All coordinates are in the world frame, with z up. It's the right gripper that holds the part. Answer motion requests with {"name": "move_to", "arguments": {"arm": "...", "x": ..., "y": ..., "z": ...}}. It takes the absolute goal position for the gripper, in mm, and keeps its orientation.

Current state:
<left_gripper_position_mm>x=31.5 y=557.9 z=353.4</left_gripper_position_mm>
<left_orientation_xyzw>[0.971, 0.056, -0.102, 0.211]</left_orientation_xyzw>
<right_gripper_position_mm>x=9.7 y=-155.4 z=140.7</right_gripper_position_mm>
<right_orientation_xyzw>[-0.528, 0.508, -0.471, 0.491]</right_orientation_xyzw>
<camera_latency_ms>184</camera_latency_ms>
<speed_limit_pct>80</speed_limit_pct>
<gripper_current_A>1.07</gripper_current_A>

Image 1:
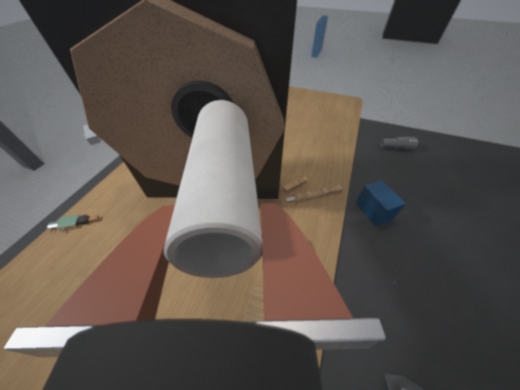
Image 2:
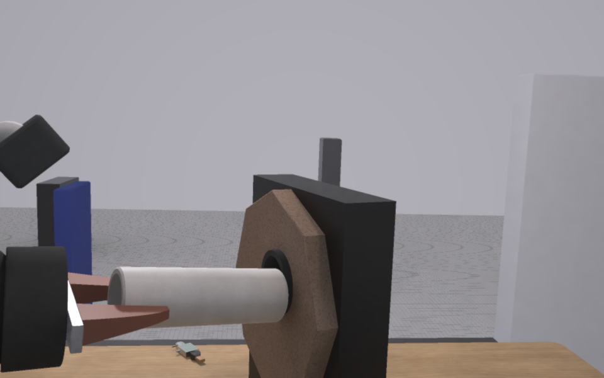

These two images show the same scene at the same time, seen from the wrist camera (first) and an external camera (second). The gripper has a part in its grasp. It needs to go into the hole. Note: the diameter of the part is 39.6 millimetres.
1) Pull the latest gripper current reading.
1.07 A

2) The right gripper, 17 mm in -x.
{"name": "move_to", "arguments": {"arm": "right", "x": -7.3, "y": -155.4, "z": 140.7}}
